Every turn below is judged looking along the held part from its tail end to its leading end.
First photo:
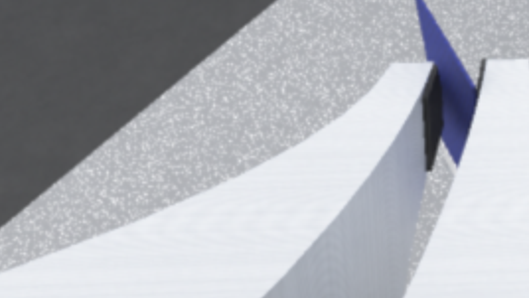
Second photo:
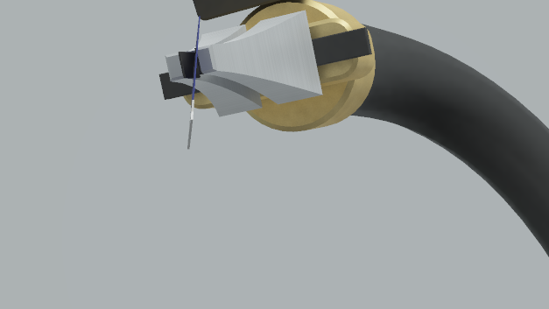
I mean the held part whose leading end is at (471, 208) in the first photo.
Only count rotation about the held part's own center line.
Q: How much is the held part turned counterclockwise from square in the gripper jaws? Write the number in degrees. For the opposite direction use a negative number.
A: 27.5
